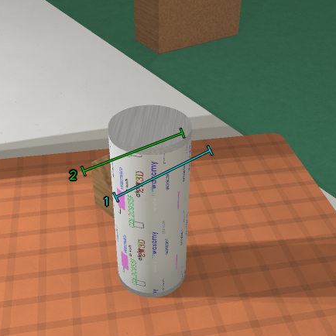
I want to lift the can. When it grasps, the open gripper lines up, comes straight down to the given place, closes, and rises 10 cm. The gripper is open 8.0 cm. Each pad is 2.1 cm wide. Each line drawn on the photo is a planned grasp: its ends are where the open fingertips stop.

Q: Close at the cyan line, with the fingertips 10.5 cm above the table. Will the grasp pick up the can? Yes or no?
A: Yes
